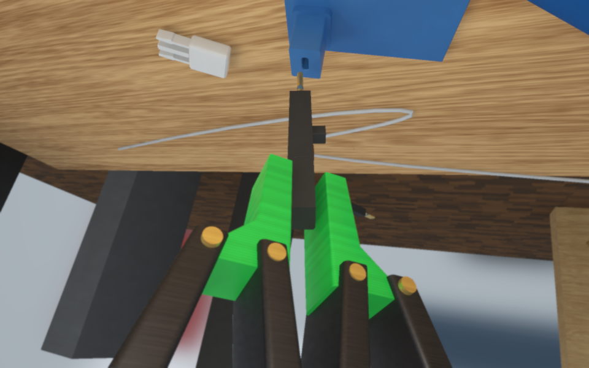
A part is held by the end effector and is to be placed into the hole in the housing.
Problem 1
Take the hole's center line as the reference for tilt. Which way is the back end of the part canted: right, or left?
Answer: It's canted right.
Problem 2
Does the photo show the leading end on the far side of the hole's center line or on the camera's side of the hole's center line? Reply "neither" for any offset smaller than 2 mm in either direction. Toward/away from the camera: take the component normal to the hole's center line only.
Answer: Far side
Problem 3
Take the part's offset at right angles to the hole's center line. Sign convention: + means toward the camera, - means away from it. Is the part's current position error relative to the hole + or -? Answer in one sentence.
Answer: The error is -.
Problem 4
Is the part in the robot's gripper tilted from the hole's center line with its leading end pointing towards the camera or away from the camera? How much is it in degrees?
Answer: 25° away
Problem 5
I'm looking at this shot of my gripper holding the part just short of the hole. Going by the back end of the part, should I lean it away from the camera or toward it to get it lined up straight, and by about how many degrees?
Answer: Away from the camera, 25°
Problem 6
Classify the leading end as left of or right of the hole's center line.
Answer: Left
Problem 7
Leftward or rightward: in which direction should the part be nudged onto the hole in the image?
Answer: Rightward
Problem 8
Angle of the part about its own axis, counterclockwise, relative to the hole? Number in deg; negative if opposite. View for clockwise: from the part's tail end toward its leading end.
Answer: 0
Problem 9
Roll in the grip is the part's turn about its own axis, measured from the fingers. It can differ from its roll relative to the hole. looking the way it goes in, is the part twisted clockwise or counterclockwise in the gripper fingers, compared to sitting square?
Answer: counterclockwise
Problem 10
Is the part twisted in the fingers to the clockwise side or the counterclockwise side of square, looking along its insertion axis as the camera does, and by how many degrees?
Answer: the counterclockwise side, 25 degrees
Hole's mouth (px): (305, 64)
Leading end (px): (300, 79)
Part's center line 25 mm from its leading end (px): (300, 111)
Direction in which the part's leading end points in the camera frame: [0.00, -0.70, 0.71]
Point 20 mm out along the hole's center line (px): (297, 102)
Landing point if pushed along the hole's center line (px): (302, 68)
